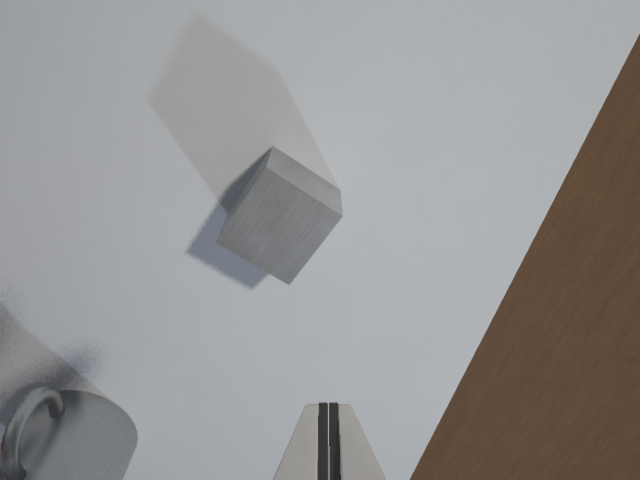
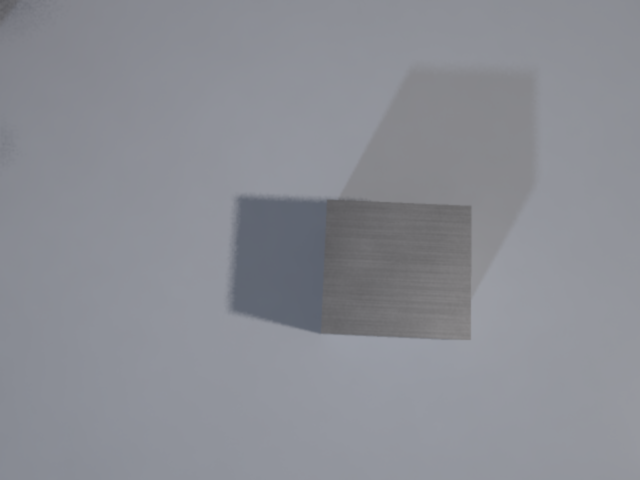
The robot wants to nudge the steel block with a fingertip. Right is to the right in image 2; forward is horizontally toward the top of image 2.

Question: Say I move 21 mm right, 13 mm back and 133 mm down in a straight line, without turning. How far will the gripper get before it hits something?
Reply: All the way
